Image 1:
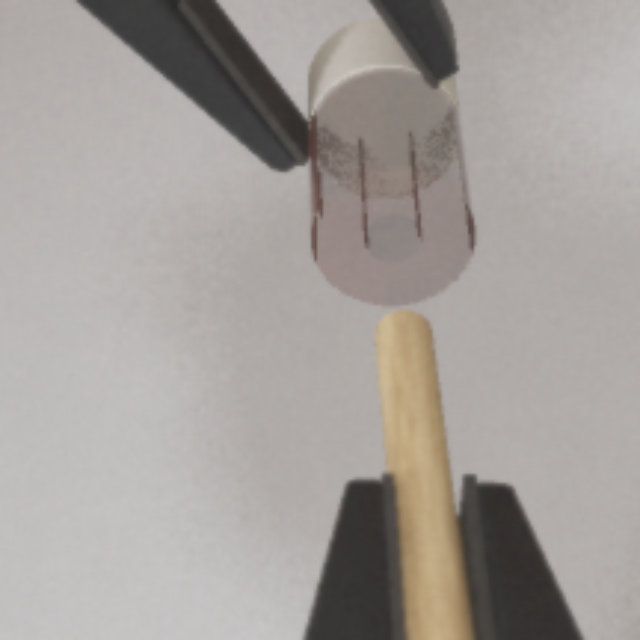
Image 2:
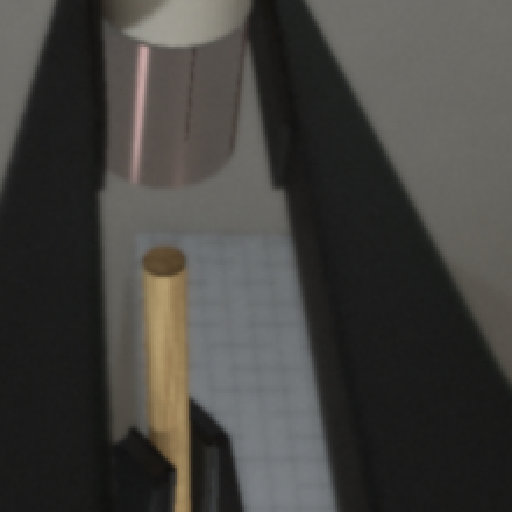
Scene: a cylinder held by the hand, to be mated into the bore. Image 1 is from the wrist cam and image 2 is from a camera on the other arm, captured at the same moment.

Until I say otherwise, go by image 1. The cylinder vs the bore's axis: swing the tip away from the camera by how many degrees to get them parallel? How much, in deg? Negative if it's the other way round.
-6

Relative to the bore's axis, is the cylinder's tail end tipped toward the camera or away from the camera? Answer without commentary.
toward

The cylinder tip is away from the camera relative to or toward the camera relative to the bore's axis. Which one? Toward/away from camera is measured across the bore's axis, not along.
toward

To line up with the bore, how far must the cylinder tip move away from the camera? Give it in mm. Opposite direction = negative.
2

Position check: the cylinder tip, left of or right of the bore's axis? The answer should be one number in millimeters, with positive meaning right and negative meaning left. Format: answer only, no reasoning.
0

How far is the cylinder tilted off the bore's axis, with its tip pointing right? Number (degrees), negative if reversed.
-1
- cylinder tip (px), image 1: (403,333)
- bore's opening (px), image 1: (393,238)
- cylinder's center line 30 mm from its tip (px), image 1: (431,588)
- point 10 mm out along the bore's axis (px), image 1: (399,315)
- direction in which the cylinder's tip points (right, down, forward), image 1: [-0.06, -0.52, 0.85]
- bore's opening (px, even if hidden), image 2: (161,134)
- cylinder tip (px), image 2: (164,258)
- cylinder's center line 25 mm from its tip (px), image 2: (168,444)
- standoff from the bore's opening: 14 mm
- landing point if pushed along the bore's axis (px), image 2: (173,144)
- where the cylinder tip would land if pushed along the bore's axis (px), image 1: (394,220)

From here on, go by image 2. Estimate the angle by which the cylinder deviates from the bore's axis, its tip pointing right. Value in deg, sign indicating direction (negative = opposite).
-5

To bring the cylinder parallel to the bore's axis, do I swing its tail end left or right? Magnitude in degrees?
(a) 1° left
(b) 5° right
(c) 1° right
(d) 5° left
d
